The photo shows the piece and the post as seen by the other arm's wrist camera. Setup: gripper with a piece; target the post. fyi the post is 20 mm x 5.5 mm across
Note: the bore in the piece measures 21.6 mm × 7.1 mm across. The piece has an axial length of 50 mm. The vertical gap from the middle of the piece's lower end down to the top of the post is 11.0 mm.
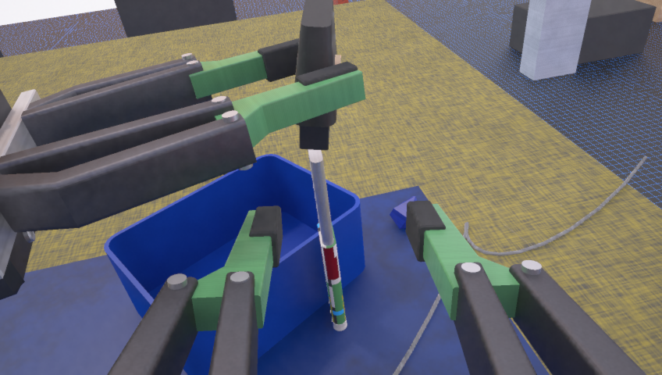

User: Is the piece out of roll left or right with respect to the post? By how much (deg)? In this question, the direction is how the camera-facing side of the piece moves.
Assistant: left, 10 deg

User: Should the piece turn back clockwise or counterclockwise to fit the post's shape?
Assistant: counterclockwise

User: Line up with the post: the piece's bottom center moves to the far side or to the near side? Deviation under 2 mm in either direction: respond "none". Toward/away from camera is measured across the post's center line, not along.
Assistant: far side

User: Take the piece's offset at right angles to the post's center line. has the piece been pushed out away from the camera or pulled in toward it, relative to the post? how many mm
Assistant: pulled in toward the camera, 3 mm

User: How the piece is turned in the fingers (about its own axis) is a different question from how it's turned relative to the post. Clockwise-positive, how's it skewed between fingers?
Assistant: +26°

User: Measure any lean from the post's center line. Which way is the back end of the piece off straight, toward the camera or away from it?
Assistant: Toward the camera, by 8°.

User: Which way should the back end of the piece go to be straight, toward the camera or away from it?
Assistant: Away from the camera, by 8°.
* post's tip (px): (314, 150)
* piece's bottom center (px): (315, 130)
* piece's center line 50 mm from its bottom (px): (317, 12)
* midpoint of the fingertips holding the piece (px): (327, 66)
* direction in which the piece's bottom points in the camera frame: [-0.04, 0.73, 0.68]
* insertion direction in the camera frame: [0.10, 0.81, 0.58]
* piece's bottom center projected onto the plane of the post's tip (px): (318, 153)
